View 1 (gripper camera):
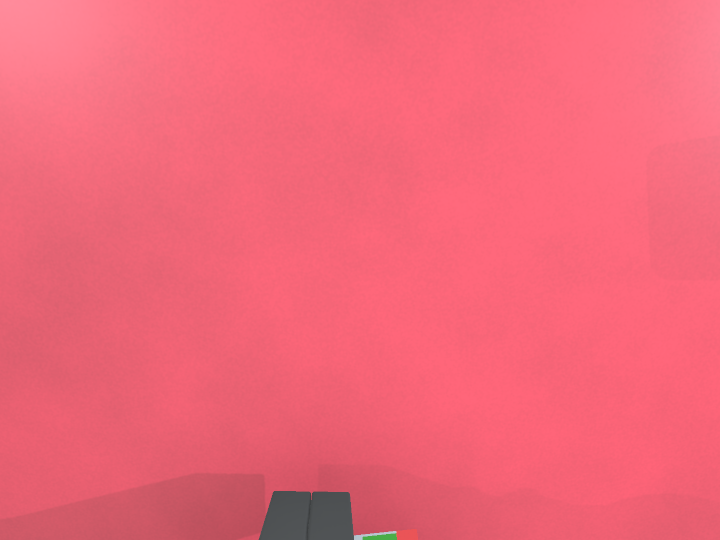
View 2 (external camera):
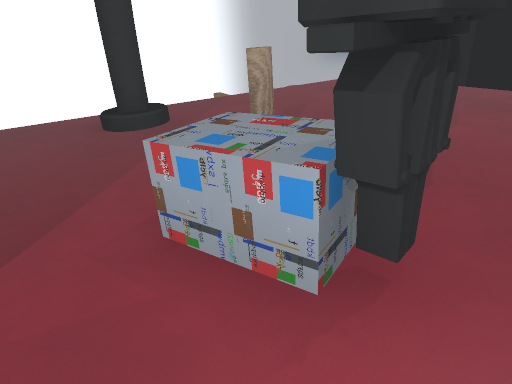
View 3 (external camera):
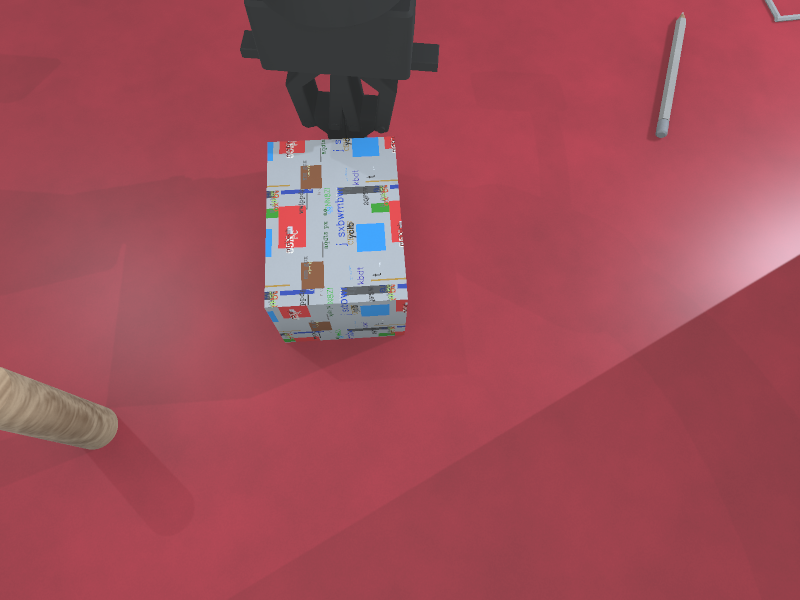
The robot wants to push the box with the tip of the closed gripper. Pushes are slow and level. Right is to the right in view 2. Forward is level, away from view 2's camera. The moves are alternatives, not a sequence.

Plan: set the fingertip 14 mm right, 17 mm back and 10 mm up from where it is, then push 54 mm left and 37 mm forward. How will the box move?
It slides, and turns clockwise by about 10° (seen from above).

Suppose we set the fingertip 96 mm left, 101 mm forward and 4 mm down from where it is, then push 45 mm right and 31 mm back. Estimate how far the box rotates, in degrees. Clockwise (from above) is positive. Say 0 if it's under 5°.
11

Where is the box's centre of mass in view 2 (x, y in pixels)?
(263, 183)

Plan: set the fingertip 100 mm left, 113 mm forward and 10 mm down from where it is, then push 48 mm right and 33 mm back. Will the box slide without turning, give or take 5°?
No.

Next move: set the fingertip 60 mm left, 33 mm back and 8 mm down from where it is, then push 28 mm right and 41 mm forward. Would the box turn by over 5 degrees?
Yes.

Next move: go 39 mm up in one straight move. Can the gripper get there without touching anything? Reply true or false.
true
